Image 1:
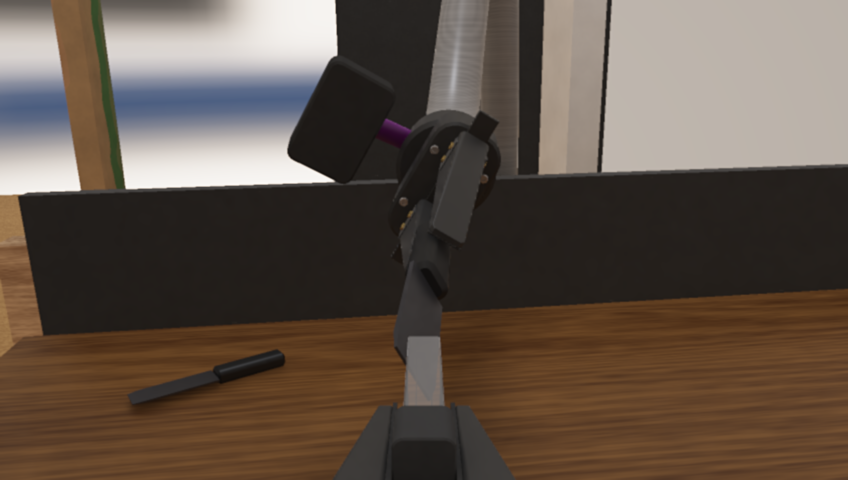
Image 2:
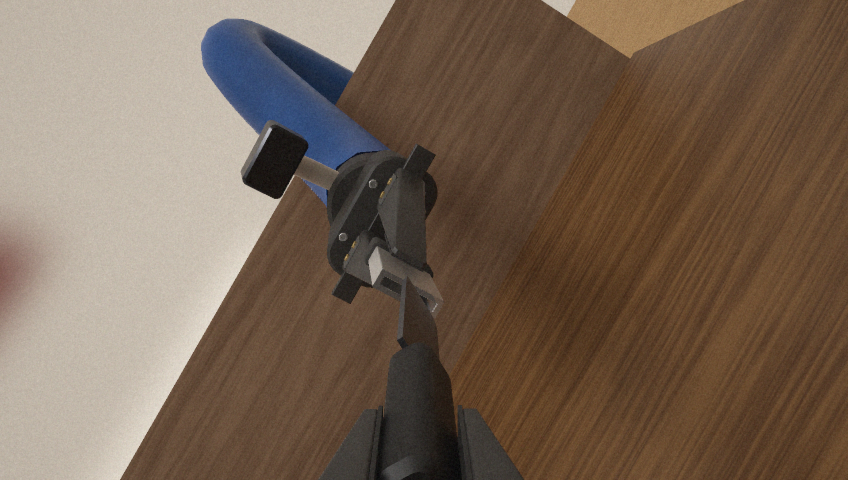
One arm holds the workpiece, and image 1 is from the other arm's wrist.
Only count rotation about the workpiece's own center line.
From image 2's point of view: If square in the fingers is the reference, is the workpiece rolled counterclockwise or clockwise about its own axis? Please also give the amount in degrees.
30.1° counterclockwise
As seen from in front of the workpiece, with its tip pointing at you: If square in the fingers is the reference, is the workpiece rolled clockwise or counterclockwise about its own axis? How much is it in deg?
30.1° clockwise
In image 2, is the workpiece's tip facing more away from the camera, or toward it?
Away
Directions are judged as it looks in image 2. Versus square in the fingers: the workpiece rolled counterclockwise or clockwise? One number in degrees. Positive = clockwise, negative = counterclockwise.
-30.1
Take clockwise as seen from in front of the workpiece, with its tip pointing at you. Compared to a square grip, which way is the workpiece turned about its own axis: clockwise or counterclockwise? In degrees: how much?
30.1° clockwise
